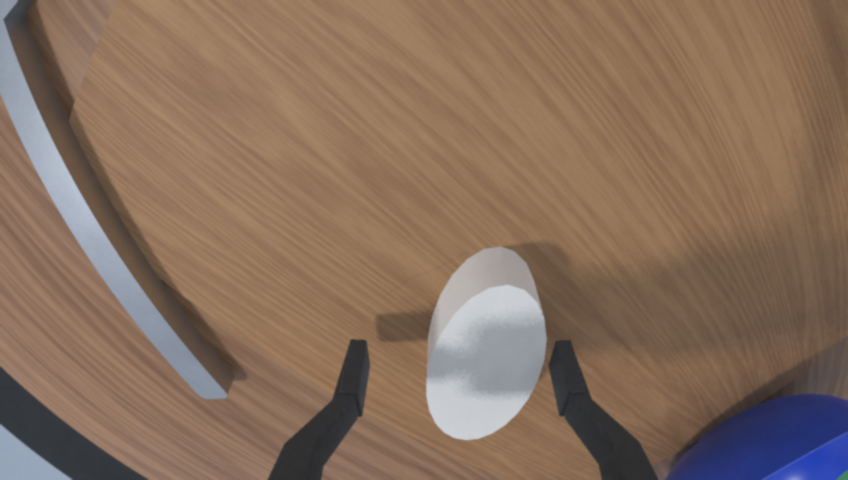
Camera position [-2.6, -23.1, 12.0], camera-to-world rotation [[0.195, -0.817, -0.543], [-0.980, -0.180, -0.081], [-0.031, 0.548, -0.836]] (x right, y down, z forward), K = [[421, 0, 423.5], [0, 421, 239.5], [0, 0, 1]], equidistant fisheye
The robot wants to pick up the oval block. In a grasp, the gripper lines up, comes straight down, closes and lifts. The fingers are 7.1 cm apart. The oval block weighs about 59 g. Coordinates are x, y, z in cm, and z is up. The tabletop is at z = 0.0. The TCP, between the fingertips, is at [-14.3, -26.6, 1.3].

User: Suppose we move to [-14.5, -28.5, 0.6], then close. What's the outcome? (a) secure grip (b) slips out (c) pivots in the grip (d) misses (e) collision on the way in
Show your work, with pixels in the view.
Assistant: Open fingertips: [418, 351] and [588, 348]
Their height above the table: 0.6 cm
Way in: clear.
The fingers overlap it by 1.5 cm from their tips.
Width at the pads: 4.2 cm
Once gripped, the pads press on it head-on.
Weight: about 59 g
Center of mass: [481, 358], 0.1 cm horizontally from the middle of where it's gripped
The pads can hold that.
Answer: a
